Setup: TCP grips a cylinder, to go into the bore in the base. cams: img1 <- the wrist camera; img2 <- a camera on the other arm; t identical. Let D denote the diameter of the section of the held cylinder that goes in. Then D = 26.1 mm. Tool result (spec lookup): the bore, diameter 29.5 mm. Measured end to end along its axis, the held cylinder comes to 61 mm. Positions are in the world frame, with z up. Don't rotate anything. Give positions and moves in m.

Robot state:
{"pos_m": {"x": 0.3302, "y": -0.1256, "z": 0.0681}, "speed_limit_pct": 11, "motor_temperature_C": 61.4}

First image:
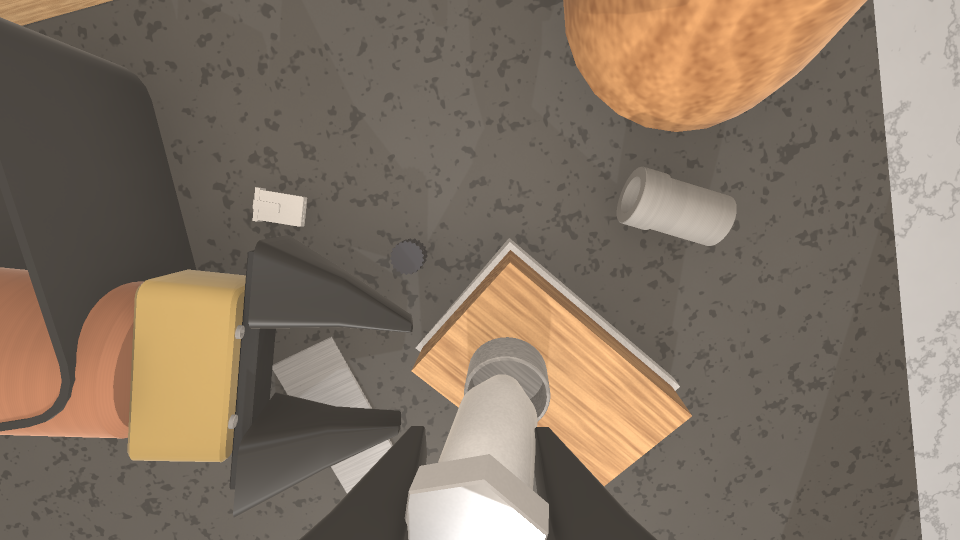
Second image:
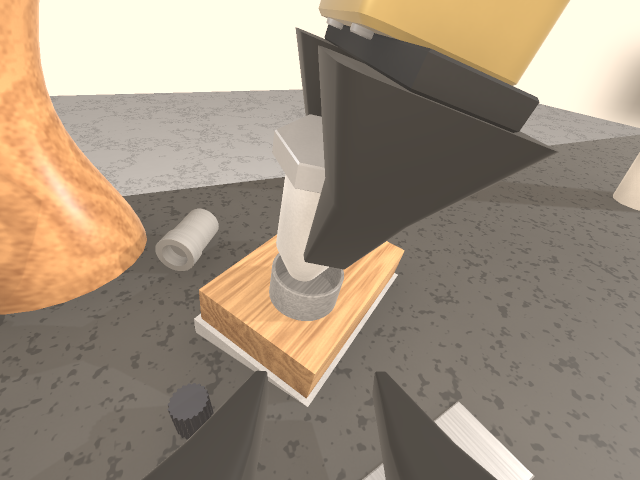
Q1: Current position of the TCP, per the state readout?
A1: {"x": 0.3302, "y": -0.1256, "z": 0.0681}
